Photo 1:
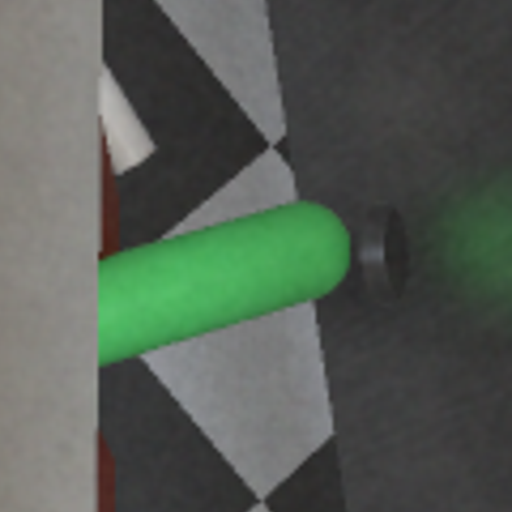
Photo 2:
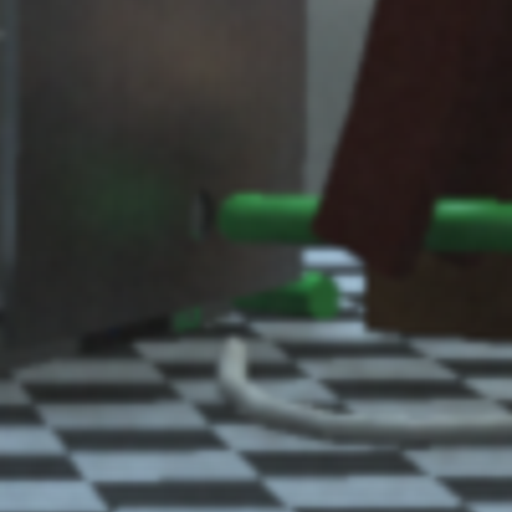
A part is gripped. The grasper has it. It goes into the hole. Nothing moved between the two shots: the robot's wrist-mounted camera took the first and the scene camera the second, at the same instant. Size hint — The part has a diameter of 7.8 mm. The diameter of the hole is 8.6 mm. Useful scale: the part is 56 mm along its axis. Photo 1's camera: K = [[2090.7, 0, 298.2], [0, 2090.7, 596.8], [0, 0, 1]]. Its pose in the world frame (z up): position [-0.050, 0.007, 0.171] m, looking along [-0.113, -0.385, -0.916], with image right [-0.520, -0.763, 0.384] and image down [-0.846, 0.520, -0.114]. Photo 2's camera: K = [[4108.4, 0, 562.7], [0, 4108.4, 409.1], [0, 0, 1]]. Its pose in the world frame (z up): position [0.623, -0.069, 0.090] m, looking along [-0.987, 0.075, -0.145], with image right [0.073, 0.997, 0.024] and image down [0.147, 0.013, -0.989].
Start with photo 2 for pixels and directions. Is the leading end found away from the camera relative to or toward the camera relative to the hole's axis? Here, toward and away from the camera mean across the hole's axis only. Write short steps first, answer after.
Photo 2: leading end at (218, 218), hole at (202, 216)
Photo 1: leading end at (342, 238), hole at (384, 253)
Let g be the gap along the axis, d the offset away from photo 2's camera, and s the offset downward in photo 2
s ≈ 0.1 mm
In photo 2 it looks 2.6 mm out along the axis: 0.9 g + 0.43 d = 2.6
In photo 1 it looks -1.4 mm across the axis (down is positive): 0.99 d + 0.13 s = -1.4
Solving: g = 3.6 mm, d = -1.4 mm
Answer: Toward

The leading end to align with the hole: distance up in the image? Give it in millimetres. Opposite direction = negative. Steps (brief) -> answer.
Leading end at (218, 218), hole at (202, 216)
Gap along the axis ≈ 3.5 mm
Pushed straight in, it lands at (199, 217)
Its miss has a component of 0.7 px down in the image
Scale that way ≈ 6.12 px/mm
Offset = 0.7 / 6.12 = 0.1 mm
Answer: 0.1

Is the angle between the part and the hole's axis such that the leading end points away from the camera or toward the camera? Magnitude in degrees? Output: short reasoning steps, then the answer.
If it were straight, the part would be seen about 65° from end-on
It's seen about 77° from end-on
Its tail end leans 77 - 65 = 12° away from the camera, so its leading end points toward the camera
Answer: 12° toward
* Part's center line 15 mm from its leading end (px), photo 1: (178, 288)
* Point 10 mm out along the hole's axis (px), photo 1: (270, 260)
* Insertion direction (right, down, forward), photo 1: [0.91, -0.12, 0.40]
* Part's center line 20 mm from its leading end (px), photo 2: (338, 222)
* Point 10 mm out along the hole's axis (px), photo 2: (258, 220)
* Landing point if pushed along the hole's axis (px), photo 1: (381, 236)

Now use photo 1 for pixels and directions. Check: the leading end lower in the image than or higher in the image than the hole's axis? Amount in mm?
1.3 mm higher

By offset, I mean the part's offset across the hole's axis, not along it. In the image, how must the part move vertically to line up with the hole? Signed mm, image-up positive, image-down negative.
-1.3 mm

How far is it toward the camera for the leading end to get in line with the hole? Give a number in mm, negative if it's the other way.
0.3
